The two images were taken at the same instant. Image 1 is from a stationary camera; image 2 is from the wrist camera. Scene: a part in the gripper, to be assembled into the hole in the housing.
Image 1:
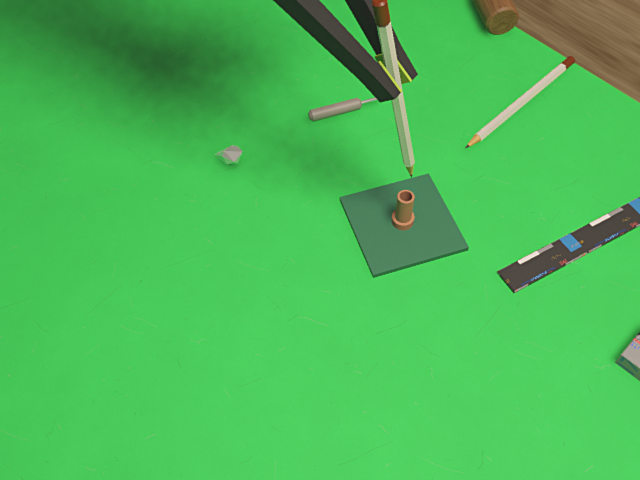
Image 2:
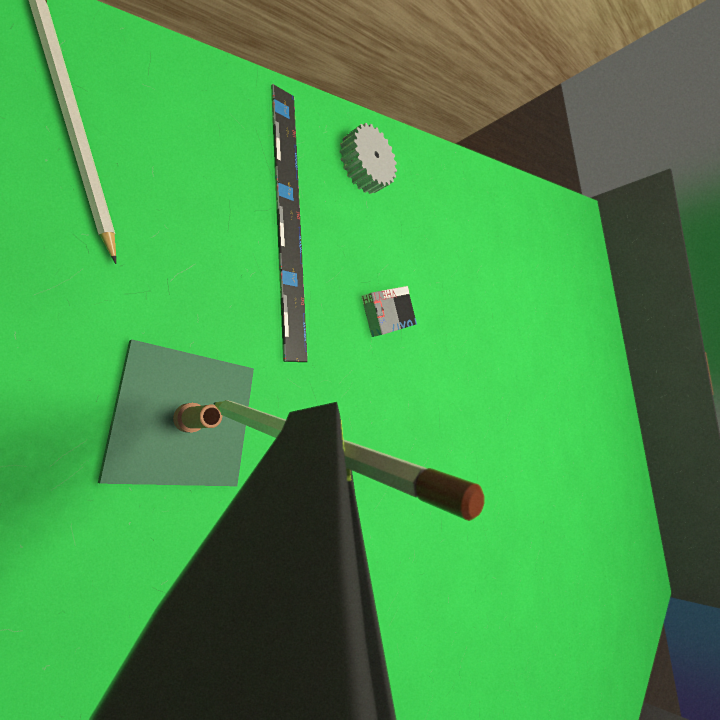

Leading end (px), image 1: x=411, y=176
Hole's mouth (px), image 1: x=405, y=196
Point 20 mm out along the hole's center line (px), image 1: x=408, y=176
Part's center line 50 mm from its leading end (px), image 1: x=402, y=125
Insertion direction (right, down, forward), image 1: [0.02, 0.57, 0.82]
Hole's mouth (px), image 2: x=211, y=416
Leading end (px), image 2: x=214, y=403
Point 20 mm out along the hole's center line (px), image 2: x=231, y=414
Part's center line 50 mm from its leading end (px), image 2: x=265, y=422
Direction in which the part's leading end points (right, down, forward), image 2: [-0.65, -0.06, 0.76]
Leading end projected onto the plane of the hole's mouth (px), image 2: x=203, y=404
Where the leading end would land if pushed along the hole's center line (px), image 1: x=409, y=188
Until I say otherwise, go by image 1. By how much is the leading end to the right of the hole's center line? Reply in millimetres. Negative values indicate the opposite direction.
1.9
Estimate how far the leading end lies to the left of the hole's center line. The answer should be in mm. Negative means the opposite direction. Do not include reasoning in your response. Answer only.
-1.9
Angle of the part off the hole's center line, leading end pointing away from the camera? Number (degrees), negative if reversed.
4
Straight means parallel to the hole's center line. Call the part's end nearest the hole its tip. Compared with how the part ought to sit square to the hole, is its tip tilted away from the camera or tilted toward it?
Away from the camera
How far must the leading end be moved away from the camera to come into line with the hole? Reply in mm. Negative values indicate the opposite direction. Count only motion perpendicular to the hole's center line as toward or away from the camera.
-6.9
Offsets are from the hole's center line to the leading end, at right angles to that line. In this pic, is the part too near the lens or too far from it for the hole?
Too far
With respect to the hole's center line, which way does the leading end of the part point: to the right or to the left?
Right
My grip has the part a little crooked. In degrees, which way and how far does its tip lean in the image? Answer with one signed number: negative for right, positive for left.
-11°
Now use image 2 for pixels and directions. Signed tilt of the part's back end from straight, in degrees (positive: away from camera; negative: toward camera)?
-5°
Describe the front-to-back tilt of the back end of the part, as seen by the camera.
Leaning toward the camera
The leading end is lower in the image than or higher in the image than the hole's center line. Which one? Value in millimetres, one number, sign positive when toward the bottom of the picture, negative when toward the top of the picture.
-6.0
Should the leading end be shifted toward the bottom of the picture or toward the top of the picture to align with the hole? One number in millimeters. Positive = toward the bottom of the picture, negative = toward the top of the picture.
6.0
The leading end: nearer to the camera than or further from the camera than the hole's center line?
Nearer
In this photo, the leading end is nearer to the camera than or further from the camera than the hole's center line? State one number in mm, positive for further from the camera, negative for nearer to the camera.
-4.0
